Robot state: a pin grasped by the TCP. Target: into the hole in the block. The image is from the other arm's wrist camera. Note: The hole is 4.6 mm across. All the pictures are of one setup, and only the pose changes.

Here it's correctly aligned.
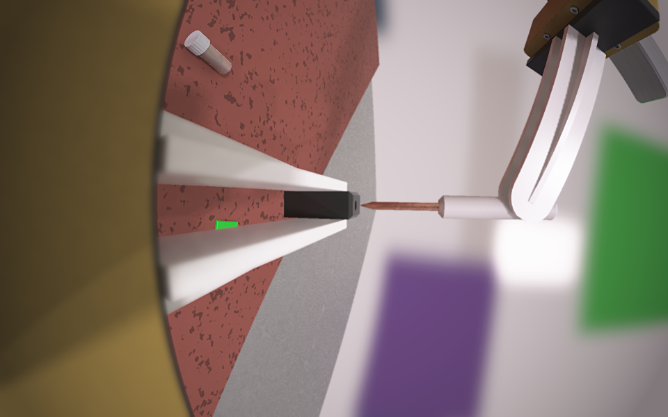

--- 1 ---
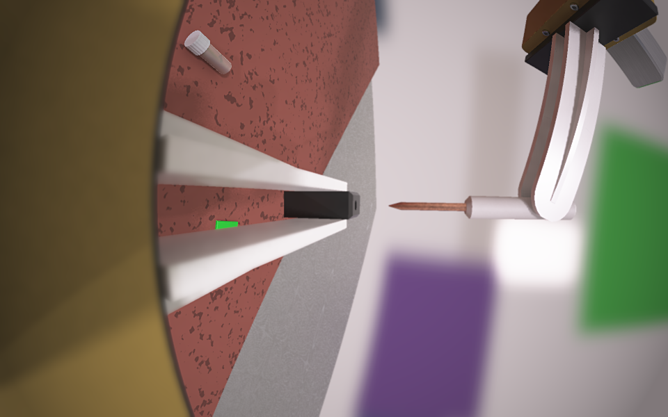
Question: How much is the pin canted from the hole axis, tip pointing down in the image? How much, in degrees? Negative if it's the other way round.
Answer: 0

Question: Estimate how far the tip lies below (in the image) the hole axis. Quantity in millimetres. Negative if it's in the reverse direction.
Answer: 0
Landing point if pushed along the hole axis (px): (355, 205)
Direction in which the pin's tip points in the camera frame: [-0.96, -0.02, 0.26]

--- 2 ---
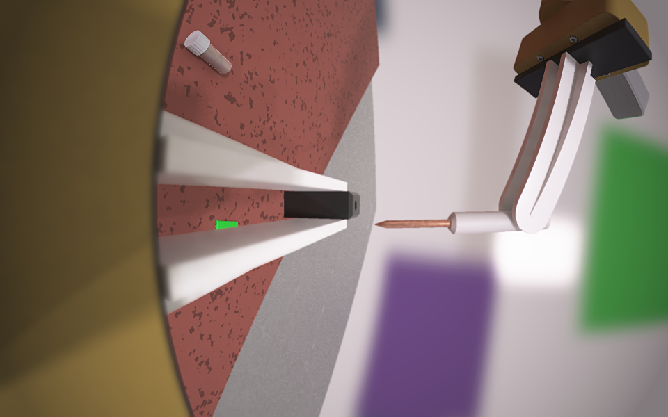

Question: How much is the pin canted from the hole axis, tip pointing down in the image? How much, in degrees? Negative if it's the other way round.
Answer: +2

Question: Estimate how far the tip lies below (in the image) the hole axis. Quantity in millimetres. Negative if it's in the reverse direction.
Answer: +9
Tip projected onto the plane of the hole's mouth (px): (355, 223)
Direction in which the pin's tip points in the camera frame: [-0.99, 0.01, 0.10]

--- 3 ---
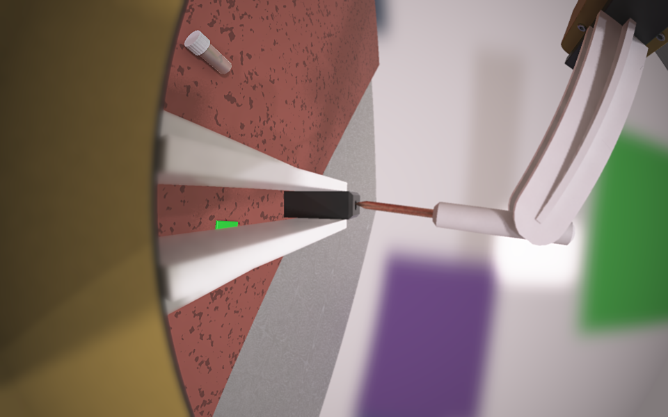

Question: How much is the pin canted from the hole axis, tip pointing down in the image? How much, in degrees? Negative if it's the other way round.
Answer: -6

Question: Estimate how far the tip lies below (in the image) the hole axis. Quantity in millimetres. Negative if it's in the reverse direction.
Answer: -1
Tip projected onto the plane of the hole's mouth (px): (354, 203)
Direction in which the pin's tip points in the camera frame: [-0.87, -0.12, 0.47]

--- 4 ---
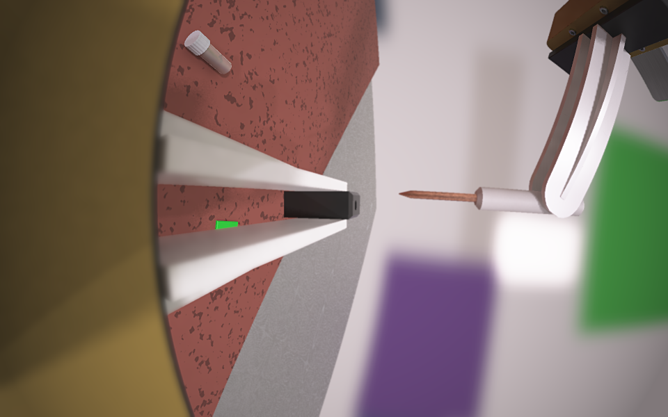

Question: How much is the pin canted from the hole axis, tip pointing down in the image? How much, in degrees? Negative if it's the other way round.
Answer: -2

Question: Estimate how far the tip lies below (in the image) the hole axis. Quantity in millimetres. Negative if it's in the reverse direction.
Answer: -6
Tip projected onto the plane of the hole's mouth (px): (355, 193)
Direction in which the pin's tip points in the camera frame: [-0.96, -0.06, 0.27]

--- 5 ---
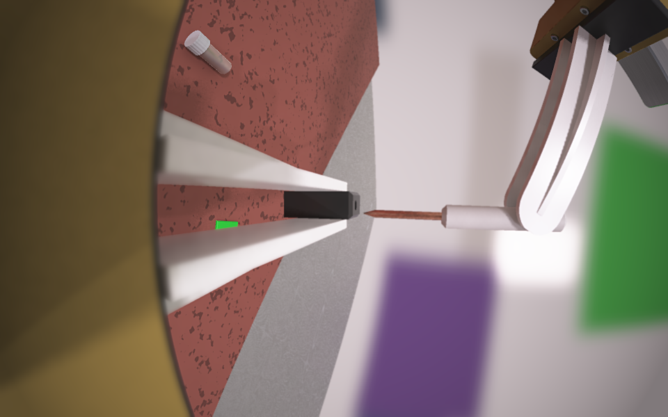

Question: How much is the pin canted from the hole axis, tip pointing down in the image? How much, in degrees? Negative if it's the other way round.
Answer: -1

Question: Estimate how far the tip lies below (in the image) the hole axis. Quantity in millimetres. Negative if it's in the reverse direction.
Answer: +4
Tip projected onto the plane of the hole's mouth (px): (355, 213)
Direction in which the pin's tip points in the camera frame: [-0.94, -0.03, 0.35]

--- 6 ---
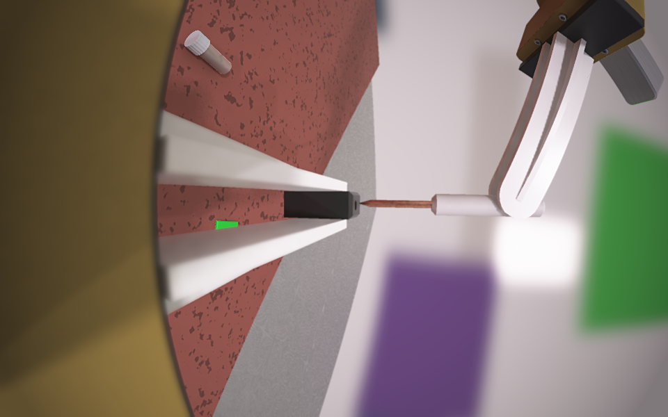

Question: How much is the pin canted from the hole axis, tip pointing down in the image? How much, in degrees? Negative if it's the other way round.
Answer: 0

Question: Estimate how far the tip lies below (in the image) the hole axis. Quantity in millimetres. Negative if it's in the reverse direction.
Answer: -1
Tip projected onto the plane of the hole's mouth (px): (359, 203)
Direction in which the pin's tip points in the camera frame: [-0.96, -0.02, 0.27]

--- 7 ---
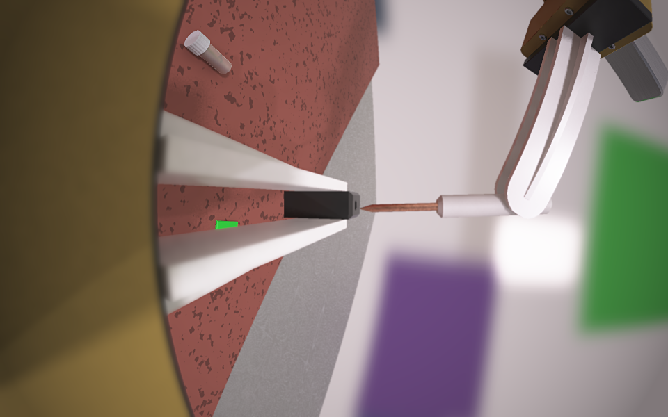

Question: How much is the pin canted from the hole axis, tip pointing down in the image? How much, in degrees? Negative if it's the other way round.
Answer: +3

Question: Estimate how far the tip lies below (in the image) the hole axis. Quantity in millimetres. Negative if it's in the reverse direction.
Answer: +1
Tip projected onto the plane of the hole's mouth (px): (355, 208)
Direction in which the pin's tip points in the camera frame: [-0.97, 0.03, 0.22]
